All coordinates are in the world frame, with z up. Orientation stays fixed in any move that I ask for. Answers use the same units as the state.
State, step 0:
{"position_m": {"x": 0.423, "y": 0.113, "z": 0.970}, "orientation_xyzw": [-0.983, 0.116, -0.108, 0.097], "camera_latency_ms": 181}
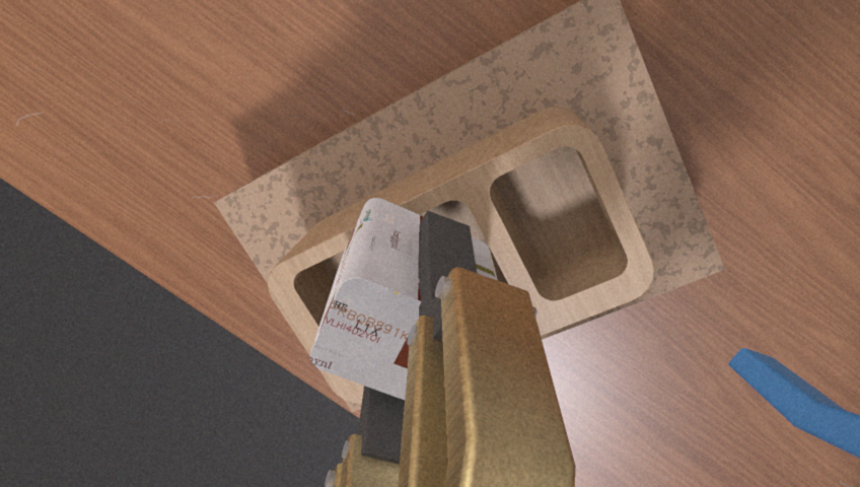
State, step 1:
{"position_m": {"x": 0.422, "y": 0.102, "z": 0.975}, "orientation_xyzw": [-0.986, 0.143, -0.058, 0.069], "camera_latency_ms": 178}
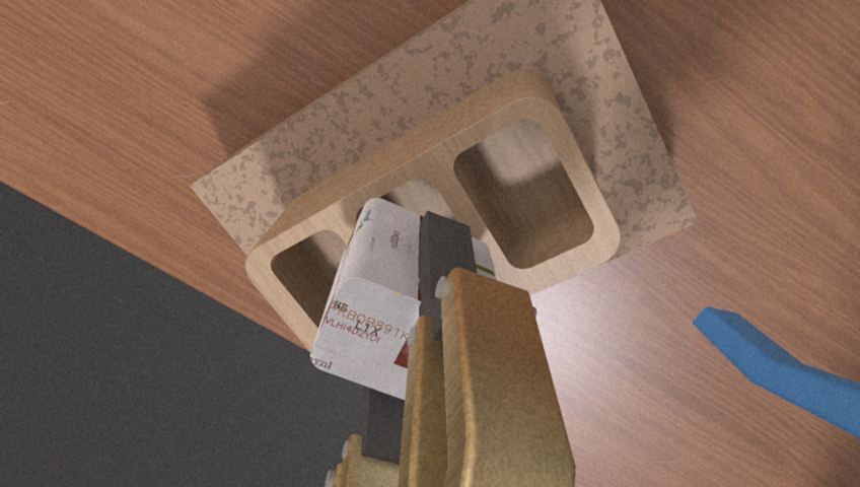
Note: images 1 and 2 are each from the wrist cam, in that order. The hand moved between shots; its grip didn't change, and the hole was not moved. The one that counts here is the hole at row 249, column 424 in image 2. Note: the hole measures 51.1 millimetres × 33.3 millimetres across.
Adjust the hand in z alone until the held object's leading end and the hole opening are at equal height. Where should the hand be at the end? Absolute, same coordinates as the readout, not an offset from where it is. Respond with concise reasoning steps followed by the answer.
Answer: Now at {"x": 0.422, "y": 0.102, "z": 0.975}
Move by {"x": 0.000, "y": 0.000, "z": -0.011}
x: 0.422 + 0.000 = 0.422
y: 0.102 + 0.000 = 0.102
z: 0.975 - 0.011 = 0.964
So: {"x": 0.422, "y": 0.102, "z": 0.964}

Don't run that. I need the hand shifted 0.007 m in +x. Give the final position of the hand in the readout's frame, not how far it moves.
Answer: {"x": 0.429, "y": 0.102, "z": 0.975}
